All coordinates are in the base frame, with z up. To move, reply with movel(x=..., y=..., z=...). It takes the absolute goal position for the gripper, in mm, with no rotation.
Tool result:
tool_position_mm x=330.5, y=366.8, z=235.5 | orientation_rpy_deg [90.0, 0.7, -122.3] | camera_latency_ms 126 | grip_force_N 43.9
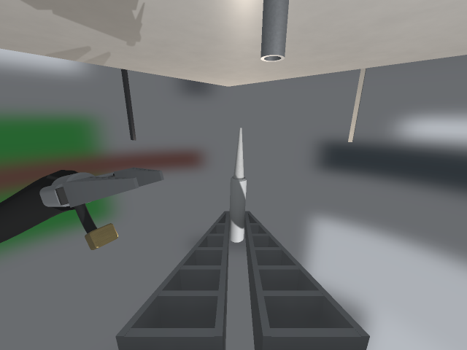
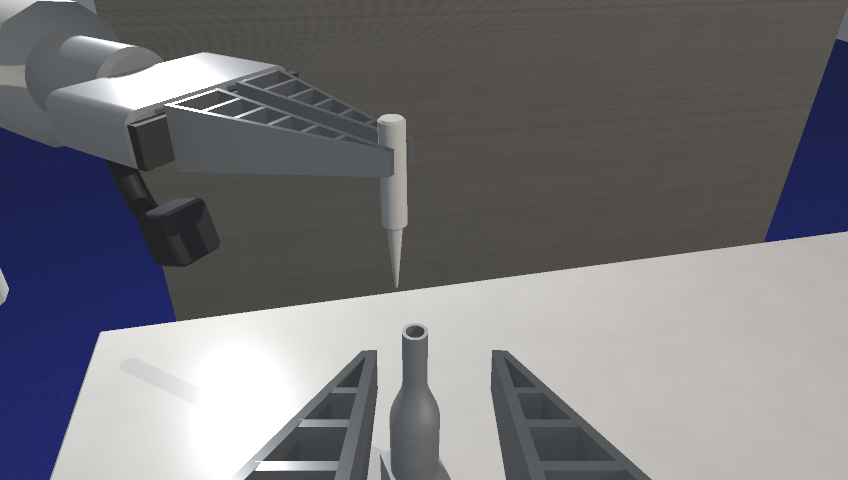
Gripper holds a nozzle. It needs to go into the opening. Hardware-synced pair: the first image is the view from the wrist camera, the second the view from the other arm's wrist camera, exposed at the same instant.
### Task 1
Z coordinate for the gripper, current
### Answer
235.5
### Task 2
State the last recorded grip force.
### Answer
43.9 N
